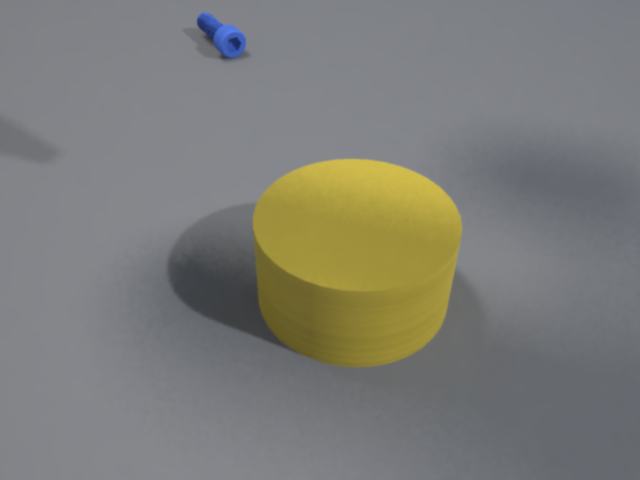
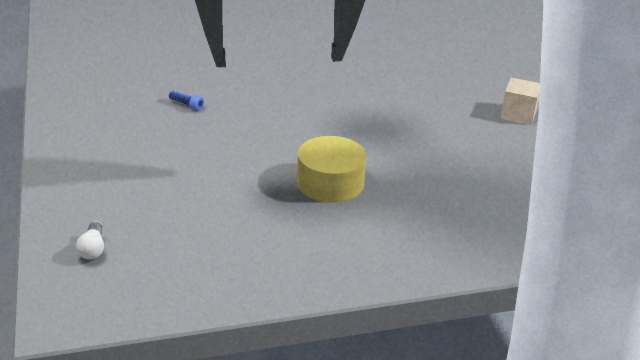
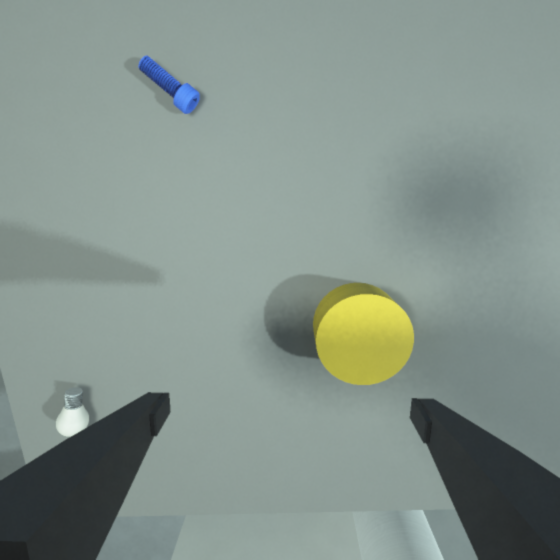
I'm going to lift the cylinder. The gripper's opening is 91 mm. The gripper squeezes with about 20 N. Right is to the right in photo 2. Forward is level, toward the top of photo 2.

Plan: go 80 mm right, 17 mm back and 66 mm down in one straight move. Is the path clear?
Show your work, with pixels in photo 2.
Path of the gripper's tip: (279, 62) to (369, 141)
Height above the table: 121 mm to 55 mm
Nothing is in the way.
Answer: Yes
